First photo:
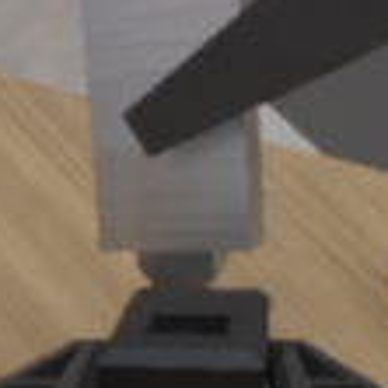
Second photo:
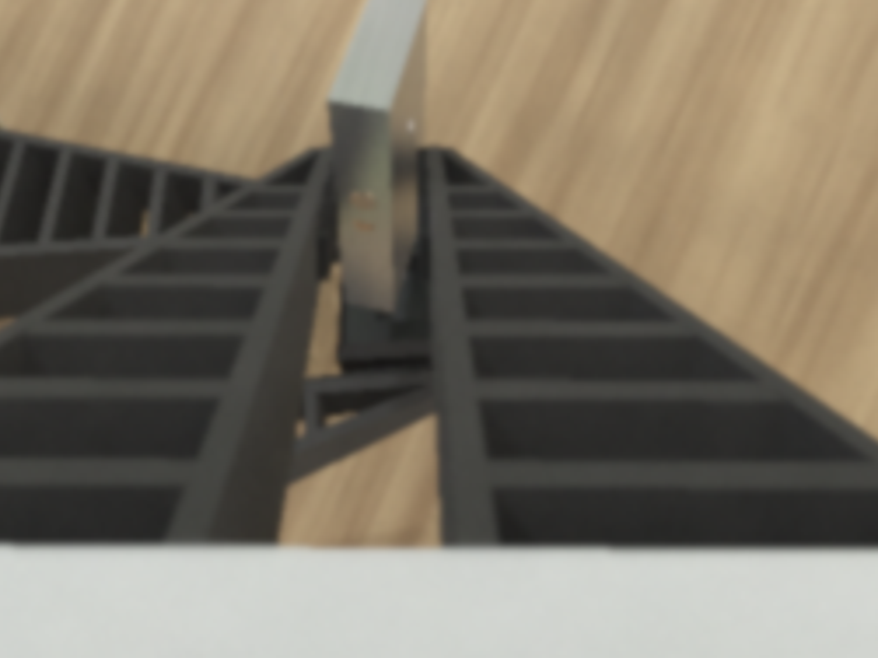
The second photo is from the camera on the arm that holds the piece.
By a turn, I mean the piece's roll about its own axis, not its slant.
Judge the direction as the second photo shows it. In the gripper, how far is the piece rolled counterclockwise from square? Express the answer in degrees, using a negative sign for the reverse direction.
-13
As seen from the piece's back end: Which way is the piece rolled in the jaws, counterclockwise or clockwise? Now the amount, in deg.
clockwise, 13 degrees
